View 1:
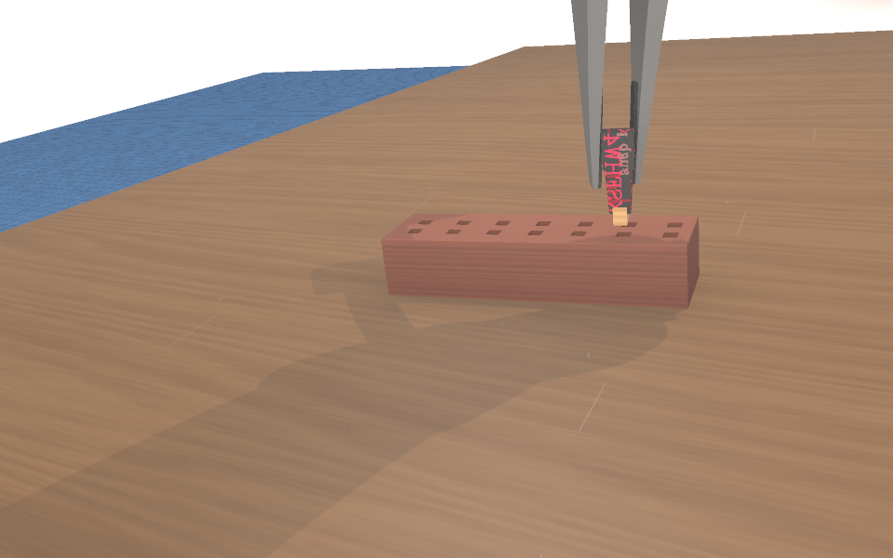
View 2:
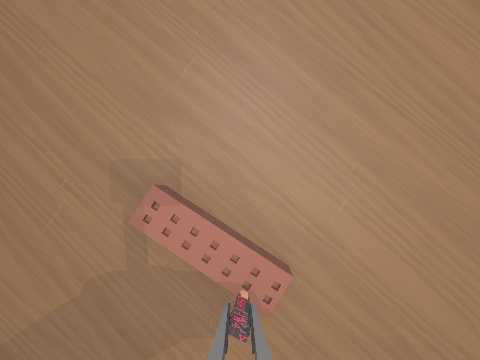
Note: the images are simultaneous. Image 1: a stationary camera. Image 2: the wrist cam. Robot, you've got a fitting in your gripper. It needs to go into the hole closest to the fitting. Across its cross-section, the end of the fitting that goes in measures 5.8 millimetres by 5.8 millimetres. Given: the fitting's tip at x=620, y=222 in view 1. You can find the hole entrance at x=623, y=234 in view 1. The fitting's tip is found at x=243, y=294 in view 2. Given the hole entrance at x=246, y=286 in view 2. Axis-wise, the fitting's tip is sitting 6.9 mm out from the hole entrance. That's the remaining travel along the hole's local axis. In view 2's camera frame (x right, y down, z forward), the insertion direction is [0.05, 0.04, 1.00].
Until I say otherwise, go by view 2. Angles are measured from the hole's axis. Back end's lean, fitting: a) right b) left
b

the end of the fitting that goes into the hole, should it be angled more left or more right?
left

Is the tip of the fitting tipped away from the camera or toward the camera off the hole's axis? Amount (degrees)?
8° toward

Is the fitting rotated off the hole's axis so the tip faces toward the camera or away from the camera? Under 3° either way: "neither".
Toward

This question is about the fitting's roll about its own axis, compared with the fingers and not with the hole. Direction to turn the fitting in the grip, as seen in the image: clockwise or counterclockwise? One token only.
counterclockwise

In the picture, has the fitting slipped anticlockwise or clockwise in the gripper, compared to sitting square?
clockwise

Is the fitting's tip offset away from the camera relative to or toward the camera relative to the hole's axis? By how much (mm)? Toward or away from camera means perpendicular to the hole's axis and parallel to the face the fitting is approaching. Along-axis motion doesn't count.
4 mm away

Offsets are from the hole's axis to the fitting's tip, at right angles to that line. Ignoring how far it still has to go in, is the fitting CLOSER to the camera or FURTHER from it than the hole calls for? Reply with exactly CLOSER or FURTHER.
FURTHER

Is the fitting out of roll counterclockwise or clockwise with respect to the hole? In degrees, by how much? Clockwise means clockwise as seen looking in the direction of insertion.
Can't tell exactly from this view: probably between 15° clockwise and 17° counterclockwise. I'd look again from closer, or from another side.
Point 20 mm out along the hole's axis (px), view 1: x=621, y=189
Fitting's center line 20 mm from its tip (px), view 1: x=619, y=179
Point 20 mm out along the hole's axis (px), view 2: x=246, y=297
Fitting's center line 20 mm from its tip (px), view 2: x=241, y=311
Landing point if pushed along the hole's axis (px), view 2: x=243, y=290
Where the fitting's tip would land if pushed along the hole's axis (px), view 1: x=621, y=237

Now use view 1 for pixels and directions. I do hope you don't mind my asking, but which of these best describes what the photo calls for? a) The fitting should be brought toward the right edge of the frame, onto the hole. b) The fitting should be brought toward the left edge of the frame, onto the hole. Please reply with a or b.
a
